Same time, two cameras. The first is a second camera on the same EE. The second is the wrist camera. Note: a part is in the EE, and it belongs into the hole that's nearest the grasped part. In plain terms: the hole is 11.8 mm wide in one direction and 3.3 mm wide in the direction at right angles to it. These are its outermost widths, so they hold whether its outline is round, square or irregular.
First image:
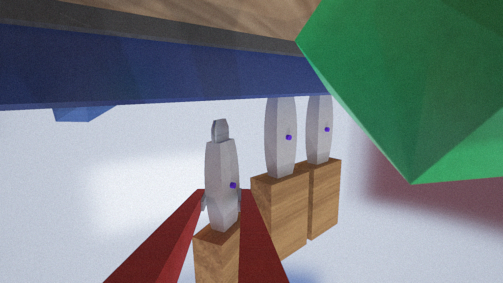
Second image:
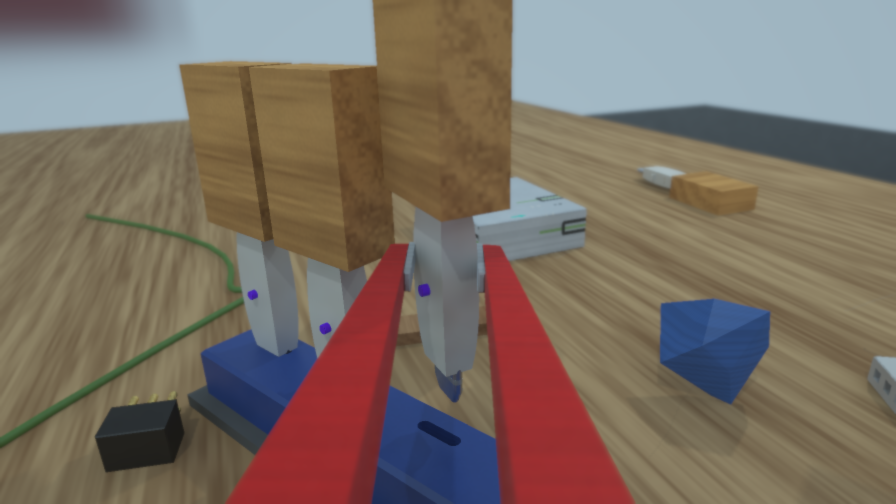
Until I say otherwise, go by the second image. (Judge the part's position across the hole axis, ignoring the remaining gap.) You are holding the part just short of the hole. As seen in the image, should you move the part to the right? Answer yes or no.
No

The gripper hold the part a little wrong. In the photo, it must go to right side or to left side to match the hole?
Left side

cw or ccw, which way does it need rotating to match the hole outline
ccw

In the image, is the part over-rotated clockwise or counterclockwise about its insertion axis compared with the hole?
clockwise

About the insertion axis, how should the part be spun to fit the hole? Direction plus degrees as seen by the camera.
CCW 23°

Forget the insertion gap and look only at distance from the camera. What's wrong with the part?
Too far from the camera.

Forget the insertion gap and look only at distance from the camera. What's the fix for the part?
Move it toward the camera.

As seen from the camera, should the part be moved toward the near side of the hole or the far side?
near

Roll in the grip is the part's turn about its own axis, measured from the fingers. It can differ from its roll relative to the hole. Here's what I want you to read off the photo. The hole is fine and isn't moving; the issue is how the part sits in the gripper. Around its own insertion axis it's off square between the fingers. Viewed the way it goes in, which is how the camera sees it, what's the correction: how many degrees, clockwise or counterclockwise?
28 degrees clockwise

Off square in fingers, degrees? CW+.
-28°
